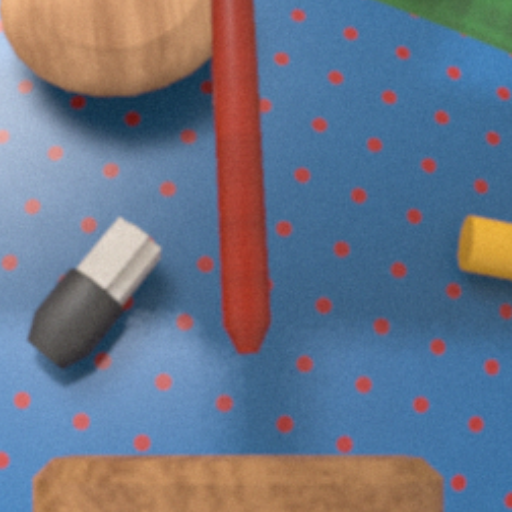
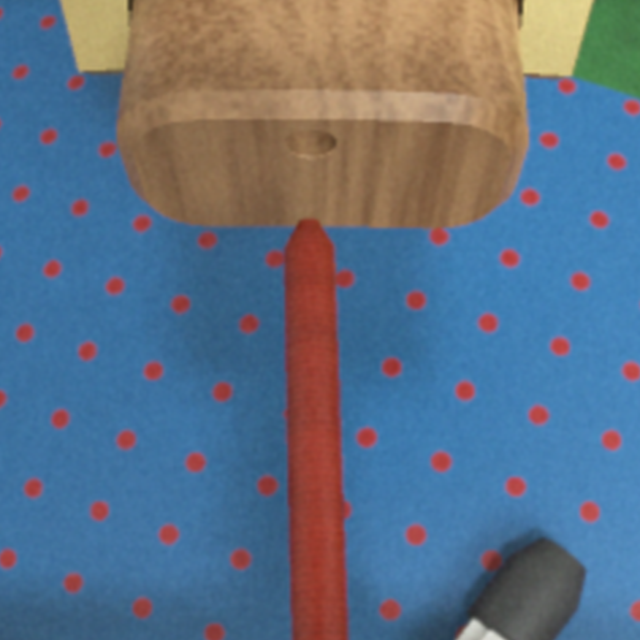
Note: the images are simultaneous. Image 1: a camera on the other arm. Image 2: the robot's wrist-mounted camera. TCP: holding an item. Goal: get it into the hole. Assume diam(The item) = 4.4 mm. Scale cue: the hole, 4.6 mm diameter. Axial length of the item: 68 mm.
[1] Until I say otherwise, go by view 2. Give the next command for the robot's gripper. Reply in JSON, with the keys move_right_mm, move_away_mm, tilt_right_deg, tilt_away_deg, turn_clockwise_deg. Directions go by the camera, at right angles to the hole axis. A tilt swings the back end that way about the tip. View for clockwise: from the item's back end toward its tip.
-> {"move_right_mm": 0.0, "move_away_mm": 2.0, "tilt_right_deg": -2, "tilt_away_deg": 1, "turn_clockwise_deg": 0}
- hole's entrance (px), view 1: (248, 460)
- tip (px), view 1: (248, 353)
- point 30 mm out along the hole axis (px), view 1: (247, 145)
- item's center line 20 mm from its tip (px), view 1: (238, 140)
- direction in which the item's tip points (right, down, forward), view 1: [0.04, 1.00, -0.06]
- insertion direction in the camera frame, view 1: [0.00, 1.00, -0.08]
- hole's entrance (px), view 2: (311, 144)
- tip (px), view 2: (308, 223)
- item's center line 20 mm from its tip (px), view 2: (314, 440)
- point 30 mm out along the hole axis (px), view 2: (303, 454)
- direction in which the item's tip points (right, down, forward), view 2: [-0.04, -0.98, 0.19]
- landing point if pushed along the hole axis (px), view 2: (311, 132)
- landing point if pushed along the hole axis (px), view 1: (248, 461)

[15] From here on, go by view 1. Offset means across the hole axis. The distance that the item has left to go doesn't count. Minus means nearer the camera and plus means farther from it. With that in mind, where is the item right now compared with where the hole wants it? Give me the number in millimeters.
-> -2.0 mm

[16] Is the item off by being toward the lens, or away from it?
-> Toward the lens, 2.0 mm.
